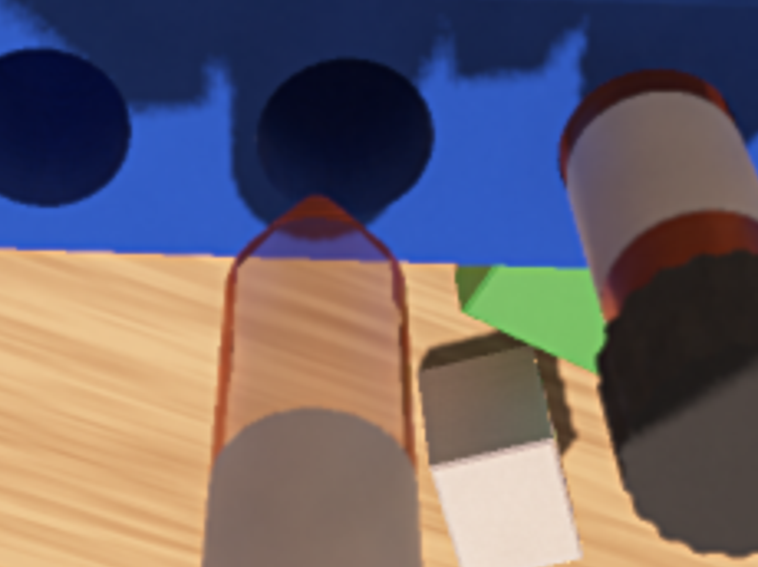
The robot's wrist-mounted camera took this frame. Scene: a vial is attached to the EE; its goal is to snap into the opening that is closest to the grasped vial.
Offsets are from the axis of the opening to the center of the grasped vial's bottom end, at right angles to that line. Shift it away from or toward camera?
Toward
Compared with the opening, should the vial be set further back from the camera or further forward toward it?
Further forward
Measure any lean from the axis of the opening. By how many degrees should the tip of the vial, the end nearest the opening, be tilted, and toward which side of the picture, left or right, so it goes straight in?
2.4° to the left
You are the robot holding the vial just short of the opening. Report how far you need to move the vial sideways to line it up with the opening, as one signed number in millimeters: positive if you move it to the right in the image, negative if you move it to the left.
+3.8 mm
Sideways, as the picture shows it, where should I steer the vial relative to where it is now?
Further right
